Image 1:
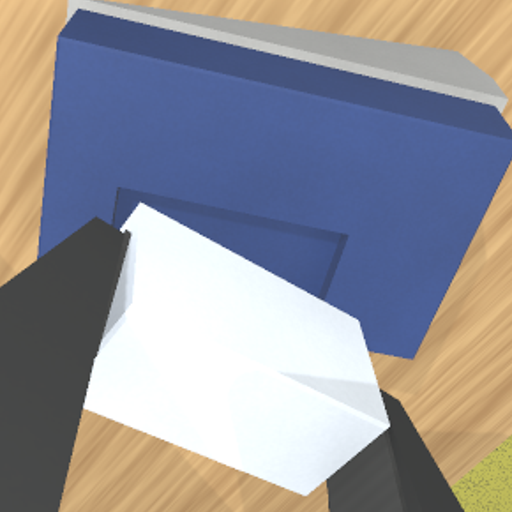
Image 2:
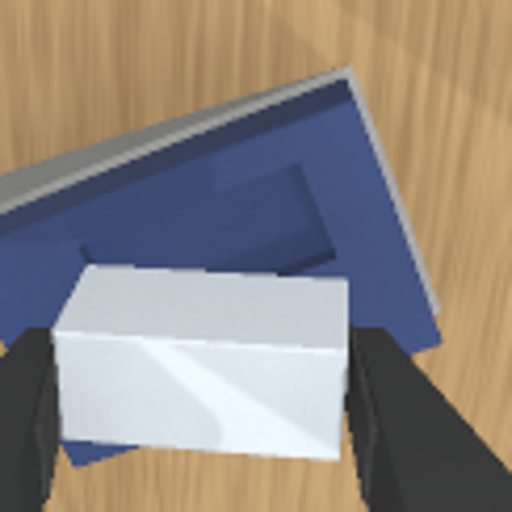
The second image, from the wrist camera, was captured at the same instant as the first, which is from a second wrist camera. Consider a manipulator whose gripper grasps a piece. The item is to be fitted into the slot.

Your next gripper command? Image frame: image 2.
Tilt the piece's rear end 5 degrees to the right, pivoting on its leading end. Turn it 23 degrees anticlockwise, as seen from its rear end. Move the piece 2.5 mm to the left and 4.1 mm toward the viewer. Then push it straight in.
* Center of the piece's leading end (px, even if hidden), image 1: [222, 302]
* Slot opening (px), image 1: [223, 254]
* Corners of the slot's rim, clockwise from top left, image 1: [117, 186], [349, 234], [318, 315], [103, 273]
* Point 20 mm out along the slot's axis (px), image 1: [219, 318]
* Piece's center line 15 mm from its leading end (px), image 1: [226, 364]
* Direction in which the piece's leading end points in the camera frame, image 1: [-0.07, -0.58, 0.81]
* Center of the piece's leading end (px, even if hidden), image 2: [216, 323]
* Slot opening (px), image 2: [207, 252]
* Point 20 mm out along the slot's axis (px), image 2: [203, 297]
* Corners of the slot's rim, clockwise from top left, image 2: [77, 247], [299, 161], [338, 258], [122, 336]
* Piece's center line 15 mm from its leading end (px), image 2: [205, 366]
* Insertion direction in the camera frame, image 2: [0.02, -0.44, 0.90]
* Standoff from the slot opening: 21.5 mm
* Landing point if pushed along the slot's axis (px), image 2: [219, 272]
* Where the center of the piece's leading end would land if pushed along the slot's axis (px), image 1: [226, 235]
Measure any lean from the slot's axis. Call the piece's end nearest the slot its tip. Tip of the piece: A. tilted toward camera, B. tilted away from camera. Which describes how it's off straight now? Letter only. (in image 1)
A
